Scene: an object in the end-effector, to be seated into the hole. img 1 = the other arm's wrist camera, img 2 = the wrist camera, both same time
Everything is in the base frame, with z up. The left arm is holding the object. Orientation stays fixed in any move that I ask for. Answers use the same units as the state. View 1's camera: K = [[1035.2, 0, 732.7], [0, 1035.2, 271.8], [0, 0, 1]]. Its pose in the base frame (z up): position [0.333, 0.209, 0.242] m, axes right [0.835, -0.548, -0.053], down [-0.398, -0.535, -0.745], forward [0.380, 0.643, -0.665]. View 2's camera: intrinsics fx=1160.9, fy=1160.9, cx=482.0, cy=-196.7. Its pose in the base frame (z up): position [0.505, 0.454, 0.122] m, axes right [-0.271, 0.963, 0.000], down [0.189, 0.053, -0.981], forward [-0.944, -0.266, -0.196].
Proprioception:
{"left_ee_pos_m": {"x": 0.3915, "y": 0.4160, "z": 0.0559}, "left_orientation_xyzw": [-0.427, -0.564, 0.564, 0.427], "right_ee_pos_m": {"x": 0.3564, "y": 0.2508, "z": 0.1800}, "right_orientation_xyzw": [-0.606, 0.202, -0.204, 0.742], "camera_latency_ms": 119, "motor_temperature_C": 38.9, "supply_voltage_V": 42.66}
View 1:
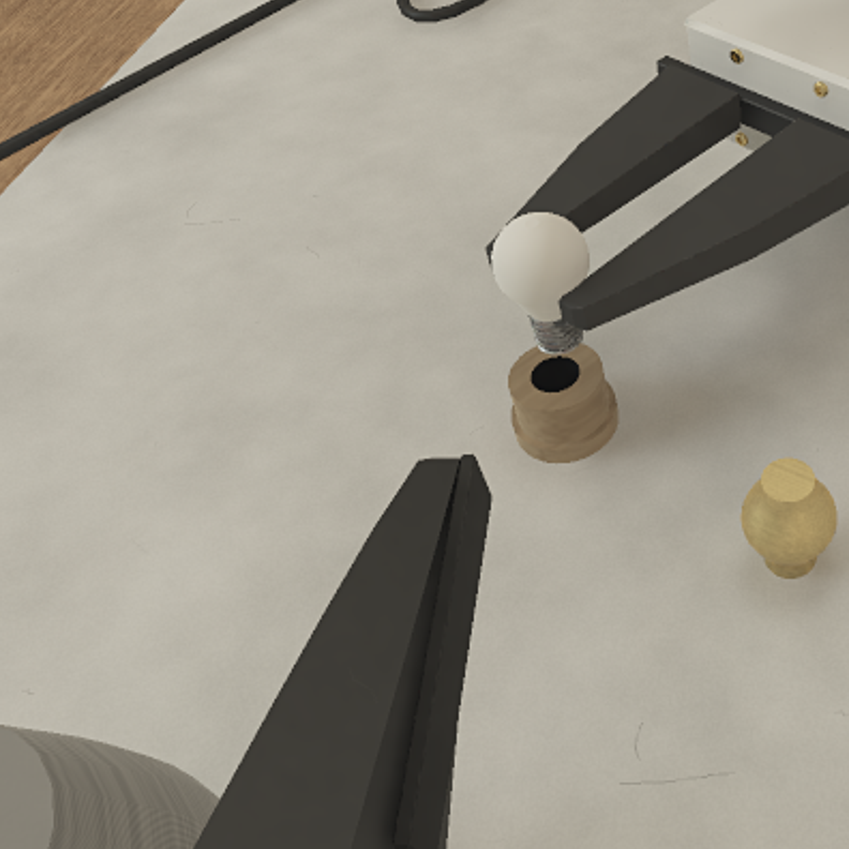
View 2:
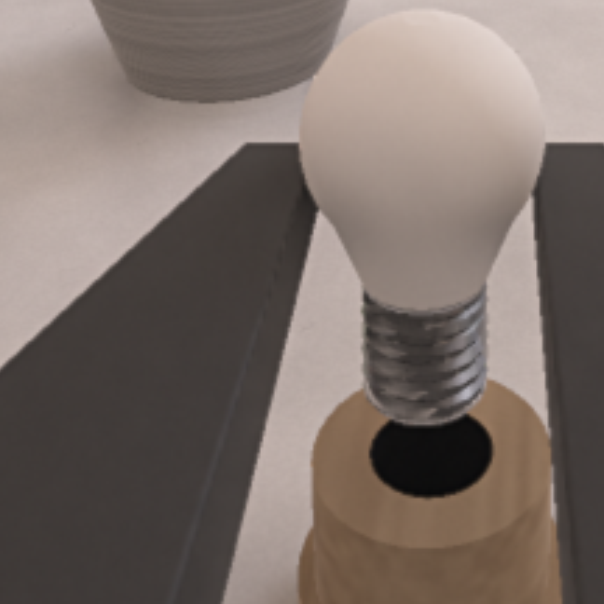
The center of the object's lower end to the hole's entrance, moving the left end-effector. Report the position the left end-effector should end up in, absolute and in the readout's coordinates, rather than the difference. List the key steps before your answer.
Now at {"x": 0.3915, "y": 0.4160, "z": 0.0559}
Move by {"x": -0.0040, "y": -0.0007, "z": -0.0118}
x: 0.3915 - 0.0040 = 0.3875
y: 0.4160 - 0.0007 = 0.4153
z: 0.0559 - 0.0118 = 0.0441
=> {"x": 0.3875, "y": 0.4153, "z": 0.0441}
